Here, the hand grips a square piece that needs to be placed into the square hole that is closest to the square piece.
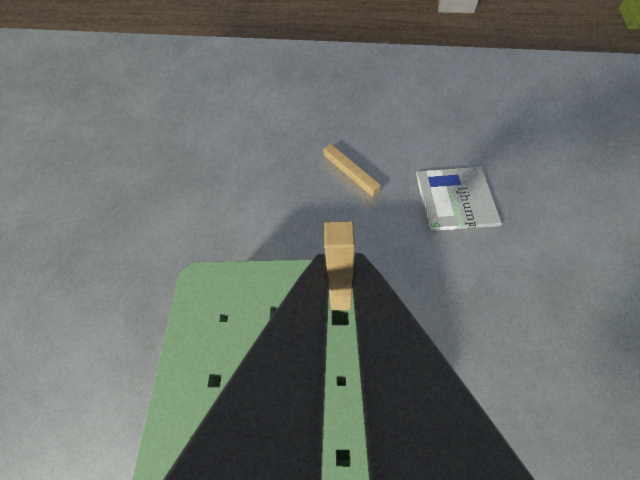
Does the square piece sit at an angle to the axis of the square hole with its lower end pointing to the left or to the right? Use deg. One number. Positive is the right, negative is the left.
0
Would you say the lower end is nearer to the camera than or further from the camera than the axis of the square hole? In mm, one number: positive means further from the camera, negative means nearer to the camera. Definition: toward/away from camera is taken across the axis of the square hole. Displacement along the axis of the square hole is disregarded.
-0.3
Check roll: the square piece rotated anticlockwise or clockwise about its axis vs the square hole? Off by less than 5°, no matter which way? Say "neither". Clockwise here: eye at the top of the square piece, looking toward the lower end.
neither
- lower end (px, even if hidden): [341, 300]
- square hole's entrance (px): [340, 316]
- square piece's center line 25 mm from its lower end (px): [340, 280]
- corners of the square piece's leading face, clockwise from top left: [332, 292], [349, 292], [349, 309], [332, 309]
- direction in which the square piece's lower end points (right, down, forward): [0.06, 0.48, 0.88]
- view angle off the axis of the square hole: 16°
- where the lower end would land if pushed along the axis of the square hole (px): [341, 317]
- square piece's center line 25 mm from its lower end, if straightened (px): [340, 280]
